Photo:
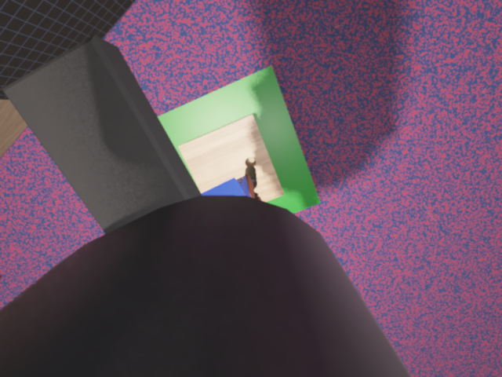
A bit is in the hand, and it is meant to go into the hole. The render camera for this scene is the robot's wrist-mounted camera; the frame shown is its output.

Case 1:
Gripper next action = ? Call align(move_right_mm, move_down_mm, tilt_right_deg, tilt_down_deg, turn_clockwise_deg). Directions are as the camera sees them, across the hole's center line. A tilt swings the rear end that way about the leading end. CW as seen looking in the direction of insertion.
align(0.0, -0.1, 0, 0, 0)
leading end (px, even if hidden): (250, 170)
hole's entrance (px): (250, 162)
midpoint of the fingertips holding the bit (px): (248, 193)
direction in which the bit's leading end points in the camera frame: [0.00, -0.29, 0.96]
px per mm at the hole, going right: 1.2

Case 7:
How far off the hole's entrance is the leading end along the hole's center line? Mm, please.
Unclear when looking along the axis: probably 24 to 47 mm. A look from the side would help.
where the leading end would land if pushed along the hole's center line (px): (250, 162)
